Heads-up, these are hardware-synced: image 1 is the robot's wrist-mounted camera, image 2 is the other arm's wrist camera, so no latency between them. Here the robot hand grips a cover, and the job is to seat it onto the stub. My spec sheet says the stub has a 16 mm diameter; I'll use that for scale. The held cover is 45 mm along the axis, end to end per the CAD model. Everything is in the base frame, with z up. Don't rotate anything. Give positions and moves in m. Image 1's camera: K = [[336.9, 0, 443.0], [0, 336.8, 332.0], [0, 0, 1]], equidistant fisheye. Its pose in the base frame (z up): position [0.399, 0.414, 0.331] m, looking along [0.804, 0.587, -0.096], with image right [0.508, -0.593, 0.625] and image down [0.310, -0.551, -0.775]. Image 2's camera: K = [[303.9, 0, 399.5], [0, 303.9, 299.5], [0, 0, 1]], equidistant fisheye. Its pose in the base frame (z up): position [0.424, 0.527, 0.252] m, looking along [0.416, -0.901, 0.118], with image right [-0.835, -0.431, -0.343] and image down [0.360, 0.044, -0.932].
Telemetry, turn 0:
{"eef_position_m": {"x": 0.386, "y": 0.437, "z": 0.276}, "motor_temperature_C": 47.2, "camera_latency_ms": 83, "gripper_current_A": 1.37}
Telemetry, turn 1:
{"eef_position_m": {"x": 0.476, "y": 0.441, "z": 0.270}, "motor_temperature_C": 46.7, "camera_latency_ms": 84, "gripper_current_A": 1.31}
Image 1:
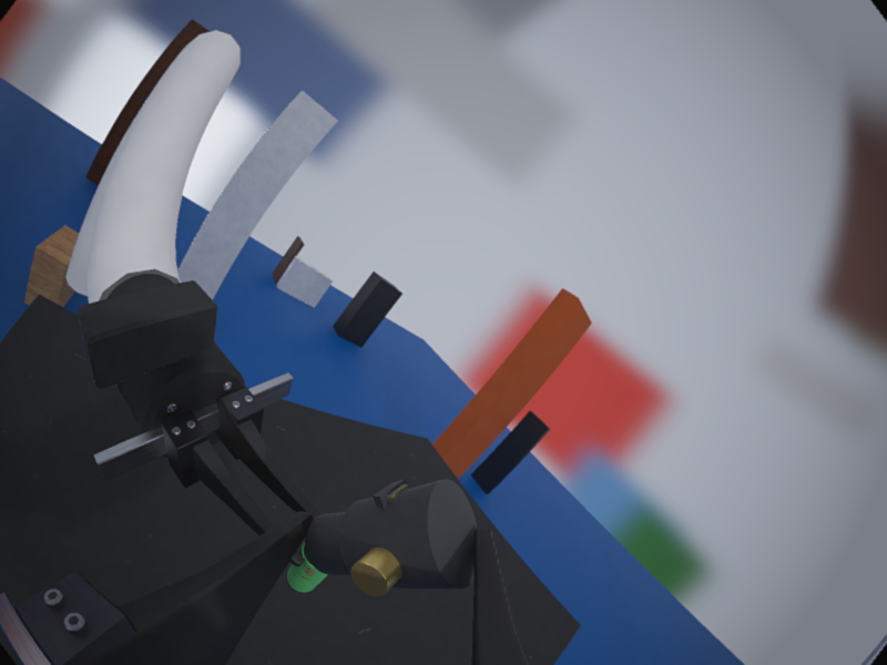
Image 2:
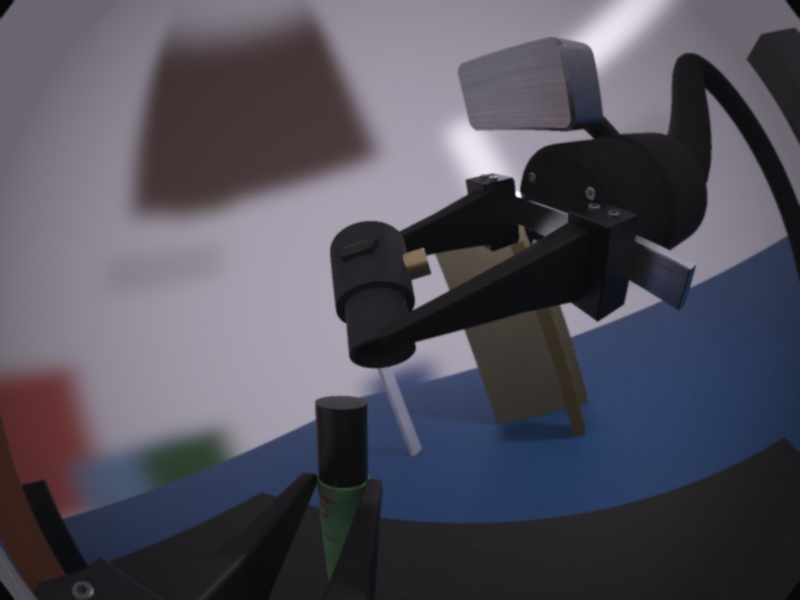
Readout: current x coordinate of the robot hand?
0.476 m
